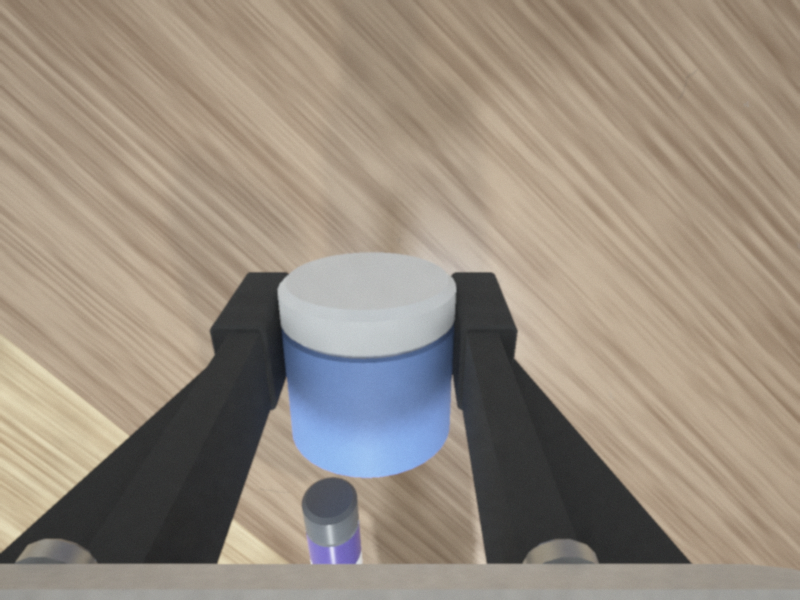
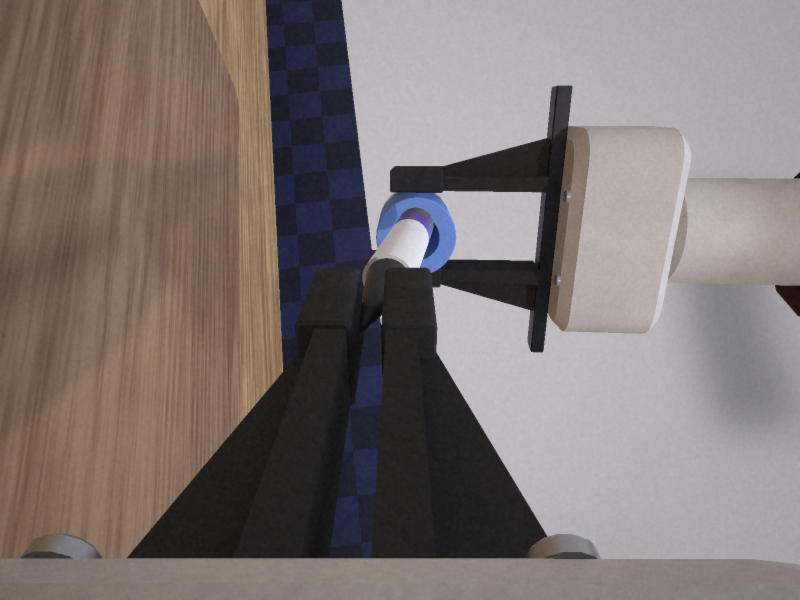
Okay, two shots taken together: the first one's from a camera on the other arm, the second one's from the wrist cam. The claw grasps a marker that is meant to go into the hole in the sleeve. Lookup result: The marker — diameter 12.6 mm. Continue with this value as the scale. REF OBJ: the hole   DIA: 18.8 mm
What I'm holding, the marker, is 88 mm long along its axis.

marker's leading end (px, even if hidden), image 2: [416, 224]
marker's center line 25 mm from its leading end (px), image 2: [406, 242]
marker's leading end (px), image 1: [329, 497]
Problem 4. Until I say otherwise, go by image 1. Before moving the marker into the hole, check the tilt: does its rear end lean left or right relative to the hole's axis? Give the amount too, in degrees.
1° right
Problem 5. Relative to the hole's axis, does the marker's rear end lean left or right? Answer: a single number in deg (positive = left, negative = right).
-1
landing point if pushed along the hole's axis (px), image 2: [414, 213]
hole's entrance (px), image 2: [416, 238]
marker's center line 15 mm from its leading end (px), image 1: [334, 537]
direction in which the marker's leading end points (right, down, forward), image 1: [0.00, -0.86, -0.50]
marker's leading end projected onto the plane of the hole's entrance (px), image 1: [323, 420]
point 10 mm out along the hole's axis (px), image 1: [372, 460]
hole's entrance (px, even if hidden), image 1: [371, 422]
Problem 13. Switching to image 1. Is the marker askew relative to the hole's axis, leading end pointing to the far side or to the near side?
near side
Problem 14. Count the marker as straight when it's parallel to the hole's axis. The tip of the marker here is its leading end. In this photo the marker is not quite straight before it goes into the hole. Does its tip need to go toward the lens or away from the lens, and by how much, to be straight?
Away from the lens, 8°
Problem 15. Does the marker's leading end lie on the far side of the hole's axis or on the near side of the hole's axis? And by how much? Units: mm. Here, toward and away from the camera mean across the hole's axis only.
2.0 mm to the far side
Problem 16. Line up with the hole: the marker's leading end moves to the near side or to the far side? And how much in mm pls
2.0 mm to the near side
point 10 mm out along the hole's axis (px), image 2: [416, 244]
